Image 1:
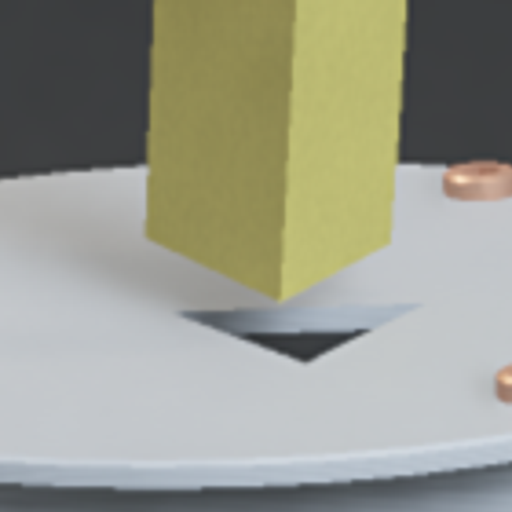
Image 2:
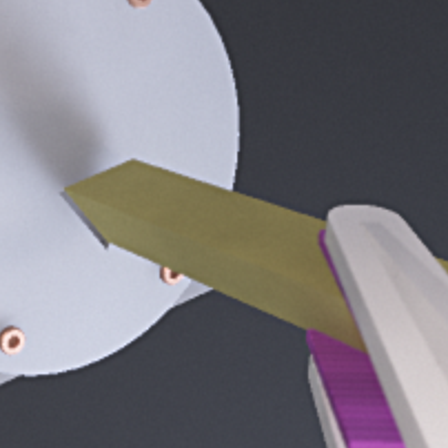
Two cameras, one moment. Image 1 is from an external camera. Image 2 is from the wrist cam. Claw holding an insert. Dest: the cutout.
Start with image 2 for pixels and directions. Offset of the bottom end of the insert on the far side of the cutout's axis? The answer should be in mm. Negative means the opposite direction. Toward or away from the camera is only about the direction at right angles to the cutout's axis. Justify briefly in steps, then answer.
Image 2: tip at (102, 196), cutout at (100, 203)
Image 1: tip at (272, 261), cutout at (300, 326)
Let g be the gap along the axis, d the offset away from image 2's camera, and s the offset downward in image 2
s ≈ -1.4 mm
In image 2 it looks -0.2 mm out along the axis: 0.6 g + 0.8 d = -0.2
In image 1 it looks 4.8 mm out along the axis: 0.97 g - 0.14 d - 0.2 s = 4.8
Solving: g = 4.2 mm, d = -3.4 mm
Final answer: -3.4

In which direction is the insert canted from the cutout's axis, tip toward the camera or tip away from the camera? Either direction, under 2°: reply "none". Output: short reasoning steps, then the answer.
If it were straight, the insert would be seen about 37° from end-on
It's seen about 42° from end-on
Its rear end leans 42 - 37 = 5° away from the camera, so its tip points toward the camera
Final answer: toward
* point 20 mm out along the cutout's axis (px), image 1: (296, 55)
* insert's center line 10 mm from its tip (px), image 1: (279, 128)
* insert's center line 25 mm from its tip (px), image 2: (183, 228)
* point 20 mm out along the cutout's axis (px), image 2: (156, 226)
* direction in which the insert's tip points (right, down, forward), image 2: [-0.58, -0.30, 0.76]
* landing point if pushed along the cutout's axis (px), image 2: (90, 192)
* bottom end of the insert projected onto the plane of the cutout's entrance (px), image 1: (273, 316)

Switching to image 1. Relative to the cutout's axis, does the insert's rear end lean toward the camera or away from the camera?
toward

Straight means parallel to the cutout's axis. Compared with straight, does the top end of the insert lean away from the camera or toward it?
toward
